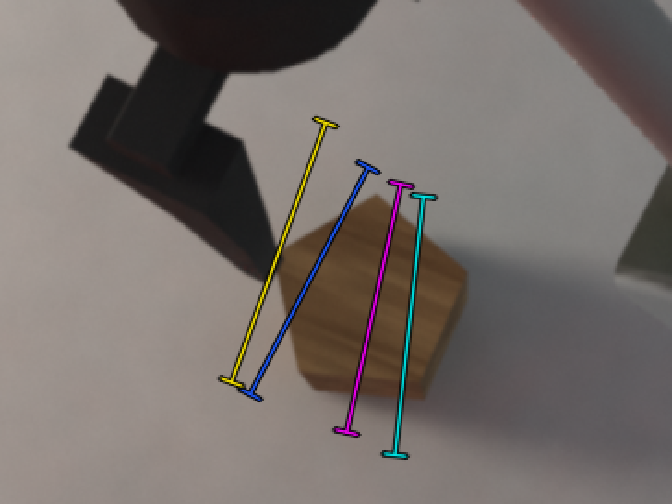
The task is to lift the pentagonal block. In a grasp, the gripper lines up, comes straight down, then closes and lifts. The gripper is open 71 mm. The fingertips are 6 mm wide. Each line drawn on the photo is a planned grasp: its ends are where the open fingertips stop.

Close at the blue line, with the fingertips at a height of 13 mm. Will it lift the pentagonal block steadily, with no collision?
No.
